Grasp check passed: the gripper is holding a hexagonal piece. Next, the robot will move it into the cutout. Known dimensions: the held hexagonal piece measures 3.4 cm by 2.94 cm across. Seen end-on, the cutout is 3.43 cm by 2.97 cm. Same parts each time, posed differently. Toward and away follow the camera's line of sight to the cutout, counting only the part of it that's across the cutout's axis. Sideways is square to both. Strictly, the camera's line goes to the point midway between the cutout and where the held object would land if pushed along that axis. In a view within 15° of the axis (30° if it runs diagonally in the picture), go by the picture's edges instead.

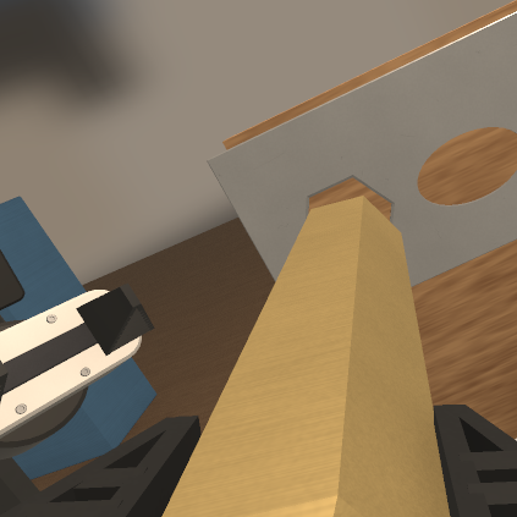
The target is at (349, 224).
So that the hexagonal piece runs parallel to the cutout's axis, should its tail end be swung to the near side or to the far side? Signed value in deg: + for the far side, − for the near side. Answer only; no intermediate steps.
+1.2

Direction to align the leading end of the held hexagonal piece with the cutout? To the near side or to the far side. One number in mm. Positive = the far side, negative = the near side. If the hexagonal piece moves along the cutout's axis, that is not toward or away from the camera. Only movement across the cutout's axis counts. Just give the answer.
0

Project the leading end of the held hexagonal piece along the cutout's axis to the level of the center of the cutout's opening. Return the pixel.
(349, 224)

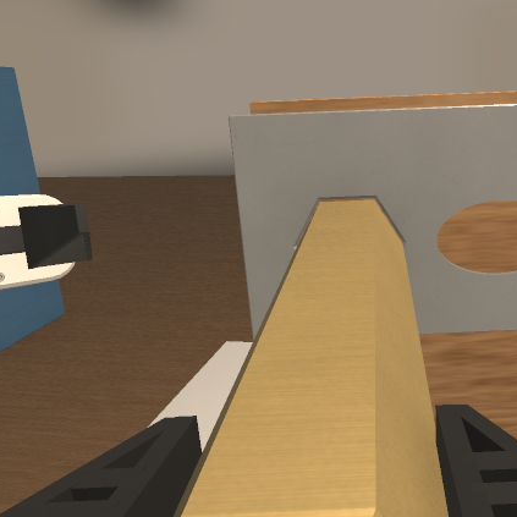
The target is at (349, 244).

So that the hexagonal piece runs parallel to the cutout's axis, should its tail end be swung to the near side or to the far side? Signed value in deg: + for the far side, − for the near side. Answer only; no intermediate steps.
0.0

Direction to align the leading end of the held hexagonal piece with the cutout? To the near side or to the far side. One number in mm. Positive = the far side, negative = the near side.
0

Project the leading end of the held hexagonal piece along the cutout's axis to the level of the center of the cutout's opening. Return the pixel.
(349, 244)

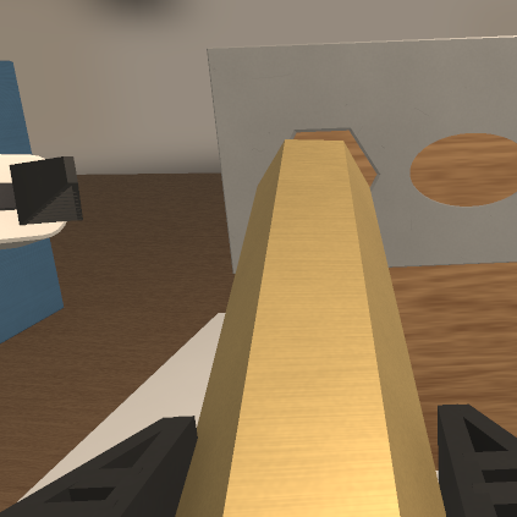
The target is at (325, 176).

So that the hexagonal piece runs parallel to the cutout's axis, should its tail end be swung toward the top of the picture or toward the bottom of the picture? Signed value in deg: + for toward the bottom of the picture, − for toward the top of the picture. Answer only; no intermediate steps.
-11.6

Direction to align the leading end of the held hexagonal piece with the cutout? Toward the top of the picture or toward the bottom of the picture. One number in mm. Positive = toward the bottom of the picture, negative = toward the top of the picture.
0

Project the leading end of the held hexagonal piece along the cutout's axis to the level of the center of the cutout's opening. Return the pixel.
(318, 177)

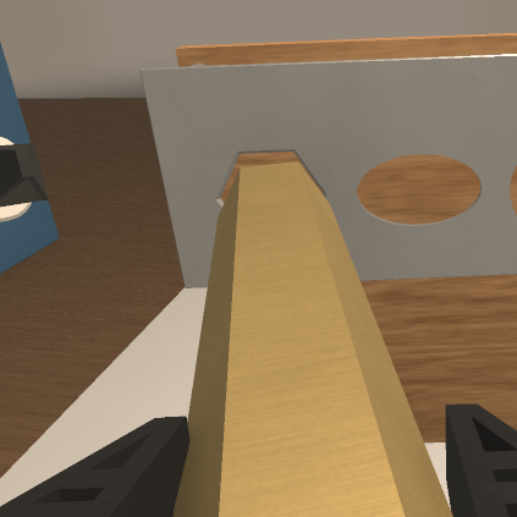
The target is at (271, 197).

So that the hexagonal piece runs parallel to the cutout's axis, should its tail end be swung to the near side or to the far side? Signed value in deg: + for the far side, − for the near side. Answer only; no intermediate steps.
+6.0

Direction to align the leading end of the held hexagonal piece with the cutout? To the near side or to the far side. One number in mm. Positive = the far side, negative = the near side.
+2

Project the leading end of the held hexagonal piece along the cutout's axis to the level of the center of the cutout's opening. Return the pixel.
(280, 196)

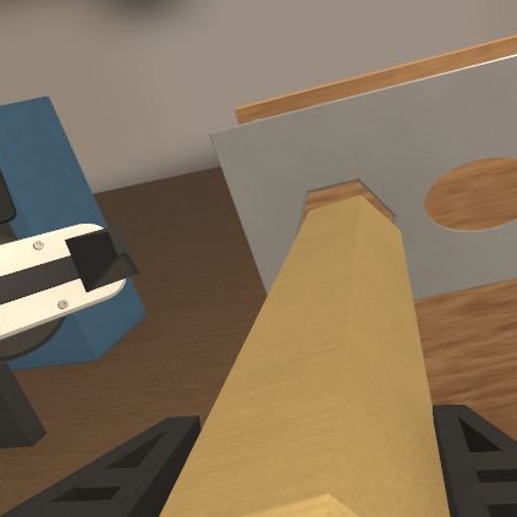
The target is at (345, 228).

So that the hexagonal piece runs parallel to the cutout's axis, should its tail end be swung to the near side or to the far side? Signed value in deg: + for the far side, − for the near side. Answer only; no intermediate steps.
+5.2

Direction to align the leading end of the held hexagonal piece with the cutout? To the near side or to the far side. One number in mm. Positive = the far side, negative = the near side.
0

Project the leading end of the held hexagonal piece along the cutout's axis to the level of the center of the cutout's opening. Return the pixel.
(352, 230)

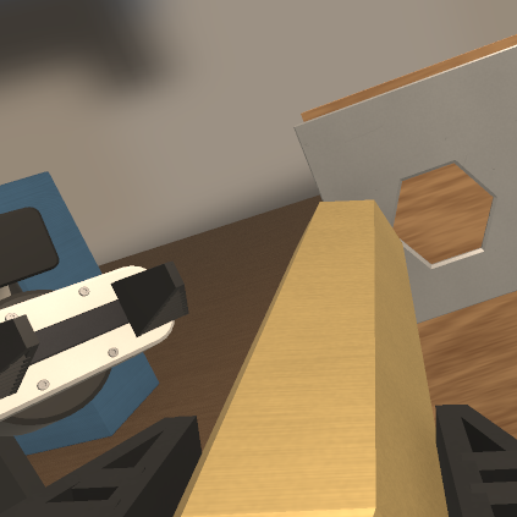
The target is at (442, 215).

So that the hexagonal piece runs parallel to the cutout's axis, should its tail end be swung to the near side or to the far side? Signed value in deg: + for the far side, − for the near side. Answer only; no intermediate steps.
0.0

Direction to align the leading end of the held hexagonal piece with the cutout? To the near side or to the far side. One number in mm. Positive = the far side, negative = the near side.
-5

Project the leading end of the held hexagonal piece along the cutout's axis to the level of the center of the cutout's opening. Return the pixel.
(349, 244)

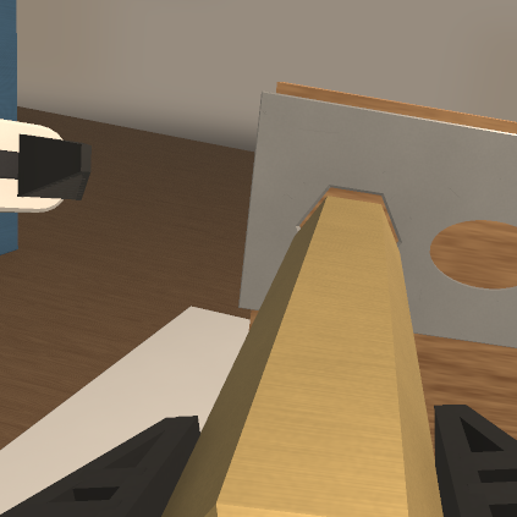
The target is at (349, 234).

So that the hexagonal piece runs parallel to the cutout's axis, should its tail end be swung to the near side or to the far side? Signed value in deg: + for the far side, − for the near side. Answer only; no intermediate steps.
-0.2

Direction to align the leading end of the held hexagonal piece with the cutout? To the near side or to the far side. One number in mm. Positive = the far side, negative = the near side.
0

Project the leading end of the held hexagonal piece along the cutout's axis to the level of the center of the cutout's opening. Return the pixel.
(348, 234)

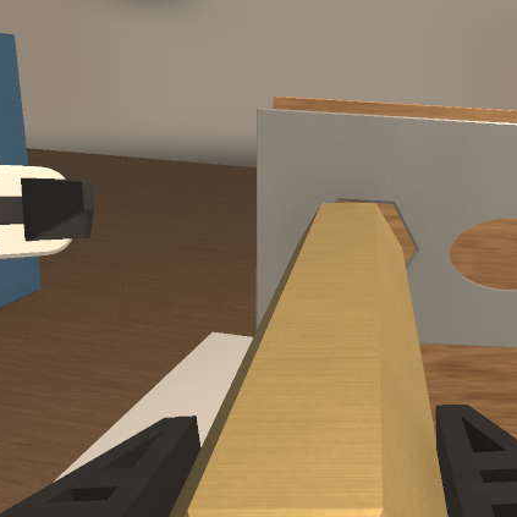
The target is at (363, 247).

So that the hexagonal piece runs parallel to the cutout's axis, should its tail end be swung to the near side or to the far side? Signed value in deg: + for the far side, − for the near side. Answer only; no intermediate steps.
0.0

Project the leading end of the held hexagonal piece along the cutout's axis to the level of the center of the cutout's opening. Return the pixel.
(349, 246)
